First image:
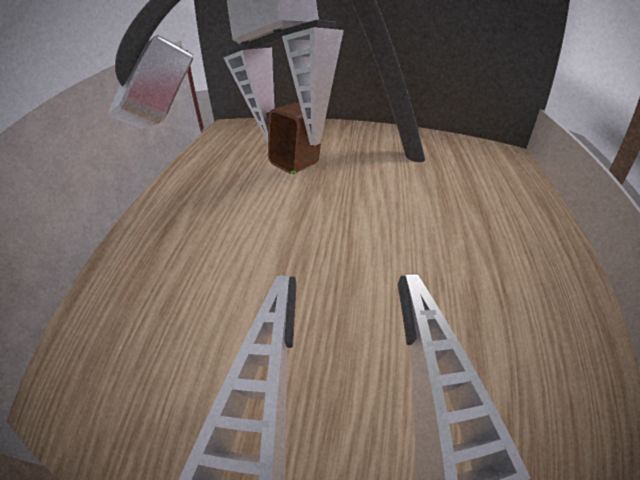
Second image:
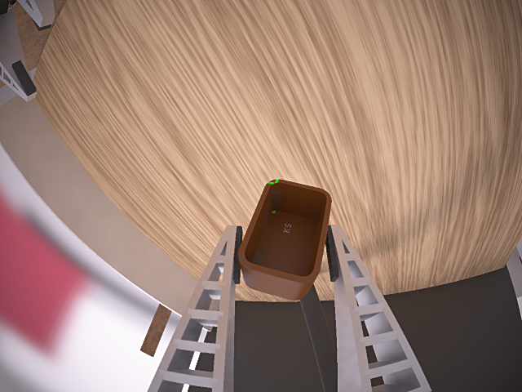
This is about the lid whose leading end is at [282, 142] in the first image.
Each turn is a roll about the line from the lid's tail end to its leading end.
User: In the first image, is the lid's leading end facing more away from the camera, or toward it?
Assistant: toward

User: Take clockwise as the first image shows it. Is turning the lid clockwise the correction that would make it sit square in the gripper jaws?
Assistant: no
